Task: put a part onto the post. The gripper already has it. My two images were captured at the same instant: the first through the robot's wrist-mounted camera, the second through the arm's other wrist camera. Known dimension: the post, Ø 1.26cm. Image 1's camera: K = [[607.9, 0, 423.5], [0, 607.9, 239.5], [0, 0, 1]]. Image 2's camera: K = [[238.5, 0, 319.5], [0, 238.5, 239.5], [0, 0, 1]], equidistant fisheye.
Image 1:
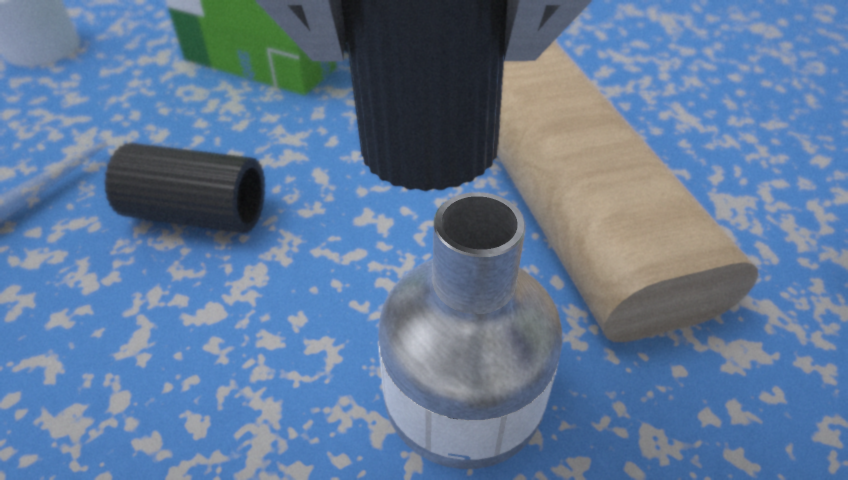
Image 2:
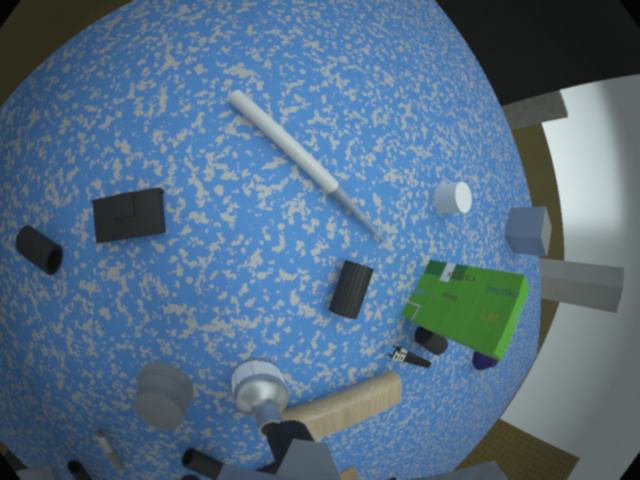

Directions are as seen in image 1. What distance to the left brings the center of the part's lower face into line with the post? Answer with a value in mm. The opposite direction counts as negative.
-7.1

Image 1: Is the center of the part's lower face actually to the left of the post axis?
yes

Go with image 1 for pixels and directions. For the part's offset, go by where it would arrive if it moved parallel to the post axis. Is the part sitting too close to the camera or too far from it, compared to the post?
Too far

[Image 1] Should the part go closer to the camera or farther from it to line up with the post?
Closer

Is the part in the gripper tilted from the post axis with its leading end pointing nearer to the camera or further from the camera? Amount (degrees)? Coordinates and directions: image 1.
nearer, 1°

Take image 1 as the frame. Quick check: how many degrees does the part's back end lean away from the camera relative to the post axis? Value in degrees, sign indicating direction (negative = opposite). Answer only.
1

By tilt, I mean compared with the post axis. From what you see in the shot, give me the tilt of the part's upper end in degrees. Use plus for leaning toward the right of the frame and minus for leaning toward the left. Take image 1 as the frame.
-2°
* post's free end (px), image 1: [479, 221]
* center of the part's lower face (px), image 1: [429, 146]
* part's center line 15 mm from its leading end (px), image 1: [426, 36]
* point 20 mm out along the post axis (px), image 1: [491, 94]
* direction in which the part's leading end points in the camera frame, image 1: [0.03, 0.71, 0.71]
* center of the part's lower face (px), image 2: [287, 434]
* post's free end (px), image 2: [271, 429]
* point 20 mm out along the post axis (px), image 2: [283, 461]
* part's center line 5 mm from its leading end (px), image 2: [290, 442]
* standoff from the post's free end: 9.9 mm
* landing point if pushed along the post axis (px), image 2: [281, 419]
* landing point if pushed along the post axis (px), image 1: [429, 203]

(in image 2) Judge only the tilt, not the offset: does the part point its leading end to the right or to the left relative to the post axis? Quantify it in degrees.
left, 2°

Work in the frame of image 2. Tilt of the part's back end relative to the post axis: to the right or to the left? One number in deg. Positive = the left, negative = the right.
-2

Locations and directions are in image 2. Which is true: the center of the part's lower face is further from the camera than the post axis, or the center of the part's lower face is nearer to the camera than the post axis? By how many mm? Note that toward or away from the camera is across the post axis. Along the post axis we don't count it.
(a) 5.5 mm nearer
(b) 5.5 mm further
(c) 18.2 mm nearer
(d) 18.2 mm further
a

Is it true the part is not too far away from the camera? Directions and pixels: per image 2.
Yes
